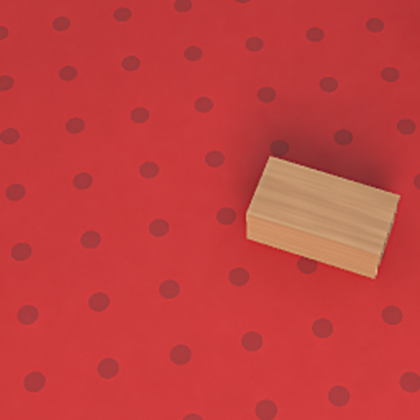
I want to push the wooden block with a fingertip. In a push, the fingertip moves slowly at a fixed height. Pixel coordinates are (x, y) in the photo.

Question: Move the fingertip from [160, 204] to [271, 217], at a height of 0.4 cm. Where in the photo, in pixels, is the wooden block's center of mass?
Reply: [322, 217]

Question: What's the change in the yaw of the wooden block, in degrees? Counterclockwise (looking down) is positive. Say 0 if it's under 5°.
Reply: 0
